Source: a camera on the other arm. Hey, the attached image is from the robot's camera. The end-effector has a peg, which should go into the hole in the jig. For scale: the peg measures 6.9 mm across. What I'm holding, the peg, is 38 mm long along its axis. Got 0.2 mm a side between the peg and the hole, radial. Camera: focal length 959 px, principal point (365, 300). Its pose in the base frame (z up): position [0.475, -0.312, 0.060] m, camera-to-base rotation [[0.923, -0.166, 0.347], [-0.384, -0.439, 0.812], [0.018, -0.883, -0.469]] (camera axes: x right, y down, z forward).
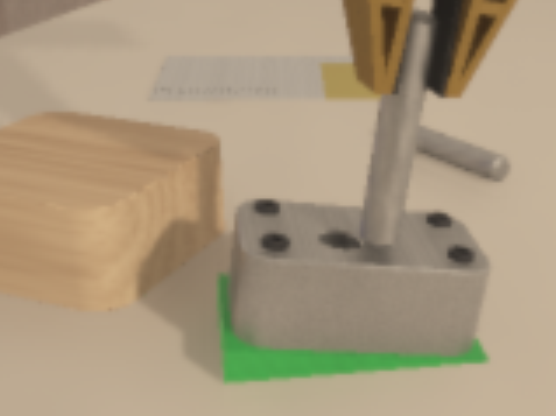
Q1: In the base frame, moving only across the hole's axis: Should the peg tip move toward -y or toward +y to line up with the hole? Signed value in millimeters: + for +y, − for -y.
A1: 4
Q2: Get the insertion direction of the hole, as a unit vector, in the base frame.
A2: [-0.13, 0.03, -0.99]
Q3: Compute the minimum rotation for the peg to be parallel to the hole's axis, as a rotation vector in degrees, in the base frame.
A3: [0, 0, 0]
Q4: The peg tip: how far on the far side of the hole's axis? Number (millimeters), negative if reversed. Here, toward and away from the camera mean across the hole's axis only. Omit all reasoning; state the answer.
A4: -1
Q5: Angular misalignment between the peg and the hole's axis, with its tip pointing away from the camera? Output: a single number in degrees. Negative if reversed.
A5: 0
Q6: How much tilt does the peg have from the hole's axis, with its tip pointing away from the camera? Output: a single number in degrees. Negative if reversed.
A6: 0
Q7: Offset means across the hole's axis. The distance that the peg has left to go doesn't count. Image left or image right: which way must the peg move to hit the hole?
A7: Image left
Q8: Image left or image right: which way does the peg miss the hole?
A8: Image right
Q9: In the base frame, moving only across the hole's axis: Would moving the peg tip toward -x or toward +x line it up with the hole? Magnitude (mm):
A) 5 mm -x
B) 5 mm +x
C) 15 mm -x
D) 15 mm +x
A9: A
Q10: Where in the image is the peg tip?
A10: (377, 242)
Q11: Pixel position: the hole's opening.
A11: (339, 239)
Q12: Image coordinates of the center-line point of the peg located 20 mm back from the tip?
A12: (397, 127)
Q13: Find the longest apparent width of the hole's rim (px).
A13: 43
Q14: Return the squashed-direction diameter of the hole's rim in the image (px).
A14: 17
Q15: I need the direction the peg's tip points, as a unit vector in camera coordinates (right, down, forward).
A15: [-0.15, 0.89, 0.44]
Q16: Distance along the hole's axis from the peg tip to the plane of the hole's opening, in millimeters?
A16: 1 mm
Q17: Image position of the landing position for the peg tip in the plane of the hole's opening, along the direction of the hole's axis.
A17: (376, 247)
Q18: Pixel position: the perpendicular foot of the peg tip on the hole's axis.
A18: (340, 233)
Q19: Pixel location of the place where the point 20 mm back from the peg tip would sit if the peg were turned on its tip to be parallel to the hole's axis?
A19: (397, 128)
